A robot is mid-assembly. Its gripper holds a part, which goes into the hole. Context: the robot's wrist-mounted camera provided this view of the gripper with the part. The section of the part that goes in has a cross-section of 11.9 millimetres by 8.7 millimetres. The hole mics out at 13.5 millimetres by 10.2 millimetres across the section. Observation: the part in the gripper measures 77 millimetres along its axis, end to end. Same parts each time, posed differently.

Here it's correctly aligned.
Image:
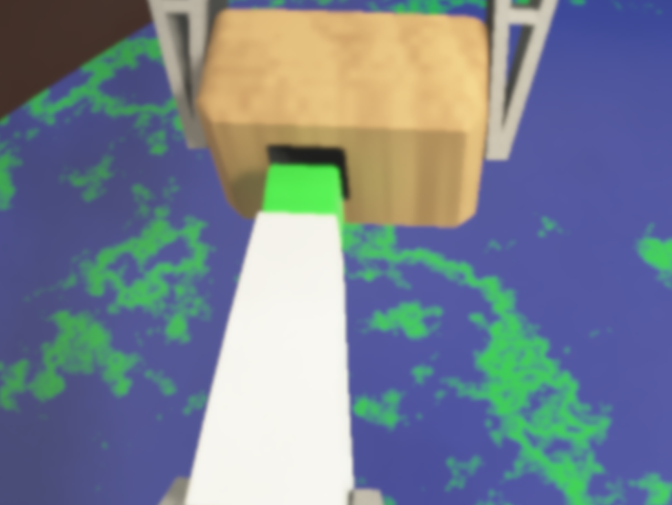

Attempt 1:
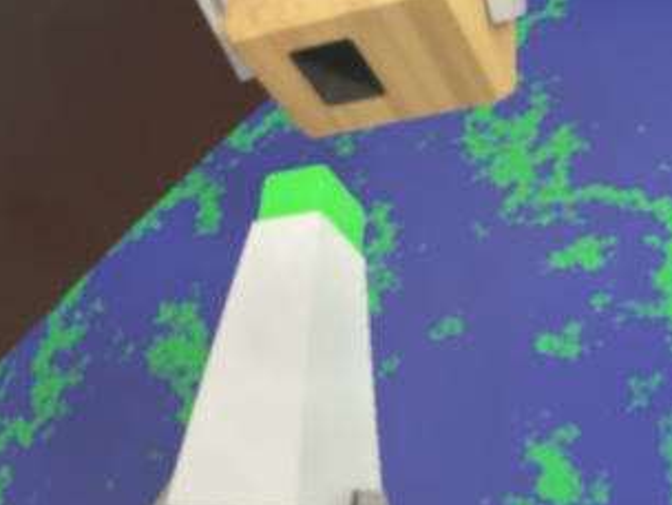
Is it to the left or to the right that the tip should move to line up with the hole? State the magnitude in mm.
right, 1 mm
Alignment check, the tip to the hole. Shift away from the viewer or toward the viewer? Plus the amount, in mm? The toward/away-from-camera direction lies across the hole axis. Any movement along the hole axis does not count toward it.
0 mm
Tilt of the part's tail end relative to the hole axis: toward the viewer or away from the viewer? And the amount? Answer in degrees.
away, 0.1 degrees
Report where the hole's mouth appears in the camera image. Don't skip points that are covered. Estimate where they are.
[338, 74]

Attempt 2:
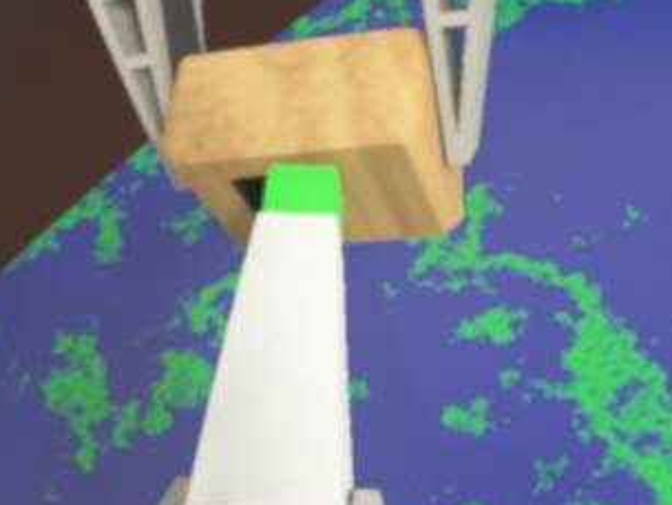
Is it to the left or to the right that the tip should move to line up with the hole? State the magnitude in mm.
left, 3 mm
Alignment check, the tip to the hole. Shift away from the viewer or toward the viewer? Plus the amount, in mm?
away, 6 mm
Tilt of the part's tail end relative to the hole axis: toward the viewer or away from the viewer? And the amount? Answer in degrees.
toward, 0.1 degrees
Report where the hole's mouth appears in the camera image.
[281, 201]

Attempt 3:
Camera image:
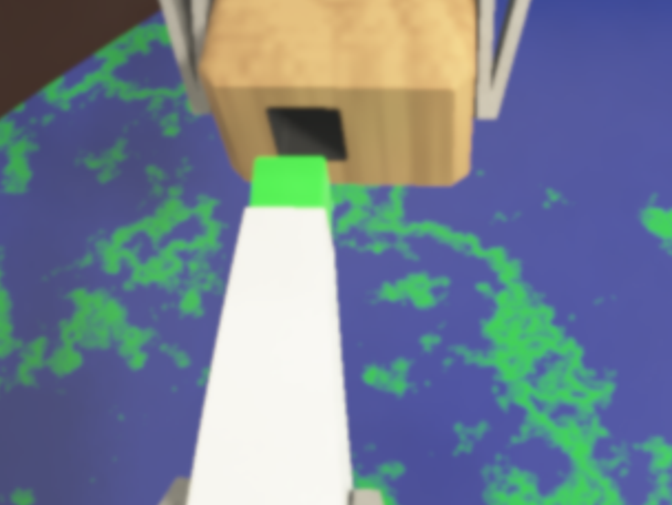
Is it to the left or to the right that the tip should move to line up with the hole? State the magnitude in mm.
right, 1 mm
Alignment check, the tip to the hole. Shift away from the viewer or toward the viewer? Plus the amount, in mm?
away, 5 mm
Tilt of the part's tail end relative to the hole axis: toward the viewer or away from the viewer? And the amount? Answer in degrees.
away, 3.2 degrees
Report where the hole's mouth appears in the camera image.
[308, 135]
